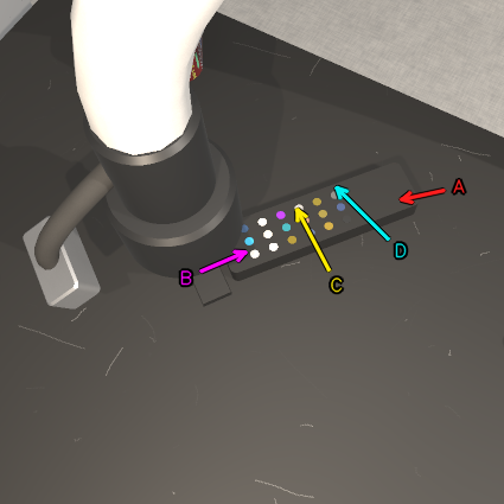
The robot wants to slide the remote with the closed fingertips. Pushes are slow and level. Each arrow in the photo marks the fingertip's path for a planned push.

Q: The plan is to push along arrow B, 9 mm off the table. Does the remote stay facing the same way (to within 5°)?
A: Yes.
